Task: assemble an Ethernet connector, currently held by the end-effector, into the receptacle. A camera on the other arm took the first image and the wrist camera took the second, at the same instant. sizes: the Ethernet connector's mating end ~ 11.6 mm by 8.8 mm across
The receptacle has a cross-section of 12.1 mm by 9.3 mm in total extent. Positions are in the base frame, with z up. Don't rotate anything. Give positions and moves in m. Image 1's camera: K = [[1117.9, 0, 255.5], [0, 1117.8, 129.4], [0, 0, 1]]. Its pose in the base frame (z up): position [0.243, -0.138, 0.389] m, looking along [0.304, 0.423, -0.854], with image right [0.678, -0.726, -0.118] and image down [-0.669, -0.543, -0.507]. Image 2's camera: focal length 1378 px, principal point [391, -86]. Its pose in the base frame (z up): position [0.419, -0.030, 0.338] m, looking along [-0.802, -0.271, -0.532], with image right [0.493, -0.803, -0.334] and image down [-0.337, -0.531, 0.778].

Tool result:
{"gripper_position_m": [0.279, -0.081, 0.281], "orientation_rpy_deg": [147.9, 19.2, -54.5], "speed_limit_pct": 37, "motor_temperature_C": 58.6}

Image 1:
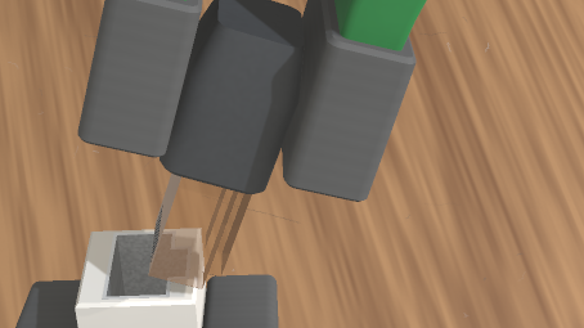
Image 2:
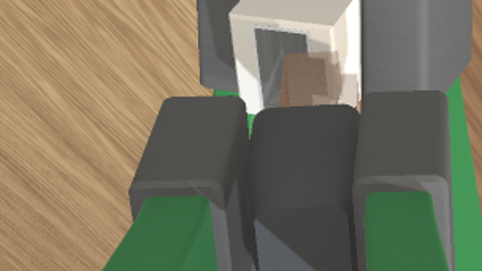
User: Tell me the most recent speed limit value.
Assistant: 37%
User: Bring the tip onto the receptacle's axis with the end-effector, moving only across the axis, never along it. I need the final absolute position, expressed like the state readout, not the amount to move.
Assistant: [0.276, -0.077, 0.281]
